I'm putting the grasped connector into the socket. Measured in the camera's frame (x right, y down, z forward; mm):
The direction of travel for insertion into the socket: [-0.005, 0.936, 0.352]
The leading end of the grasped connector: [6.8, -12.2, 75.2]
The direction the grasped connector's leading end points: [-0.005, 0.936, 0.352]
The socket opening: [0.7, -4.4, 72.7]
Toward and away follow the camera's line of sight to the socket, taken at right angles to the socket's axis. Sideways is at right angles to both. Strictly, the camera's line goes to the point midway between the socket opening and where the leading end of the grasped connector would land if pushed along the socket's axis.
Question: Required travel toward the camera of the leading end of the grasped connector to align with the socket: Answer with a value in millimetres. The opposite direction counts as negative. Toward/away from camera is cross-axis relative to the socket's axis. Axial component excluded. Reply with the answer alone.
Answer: 5.4

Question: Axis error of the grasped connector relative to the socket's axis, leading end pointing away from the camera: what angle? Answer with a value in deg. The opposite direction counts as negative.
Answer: 0

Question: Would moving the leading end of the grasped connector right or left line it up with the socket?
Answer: left
